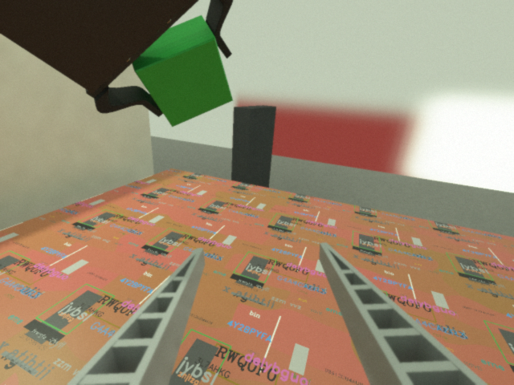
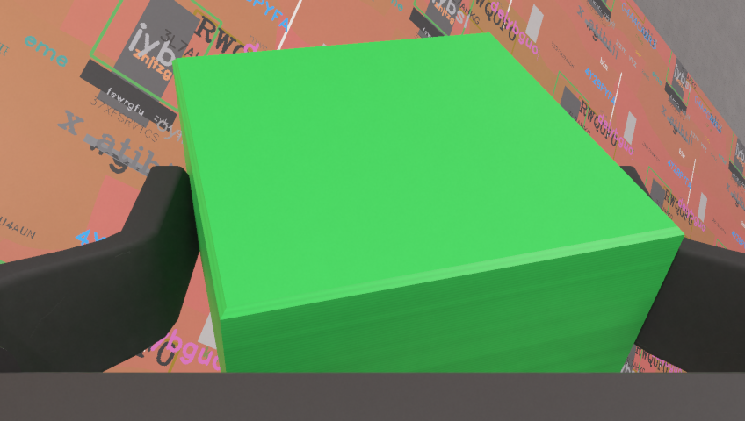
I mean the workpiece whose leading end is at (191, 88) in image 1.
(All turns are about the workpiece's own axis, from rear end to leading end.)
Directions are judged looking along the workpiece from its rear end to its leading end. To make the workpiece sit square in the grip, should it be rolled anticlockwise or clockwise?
Clockwise
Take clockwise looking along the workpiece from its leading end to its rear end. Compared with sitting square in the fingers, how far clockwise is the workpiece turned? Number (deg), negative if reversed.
+17.3
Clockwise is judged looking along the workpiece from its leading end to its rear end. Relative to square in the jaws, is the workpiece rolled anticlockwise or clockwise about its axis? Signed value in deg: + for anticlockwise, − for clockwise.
-17.3
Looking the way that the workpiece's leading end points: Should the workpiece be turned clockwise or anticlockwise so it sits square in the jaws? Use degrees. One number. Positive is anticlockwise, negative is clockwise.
-17.3
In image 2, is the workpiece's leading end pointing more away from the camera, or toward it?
Away
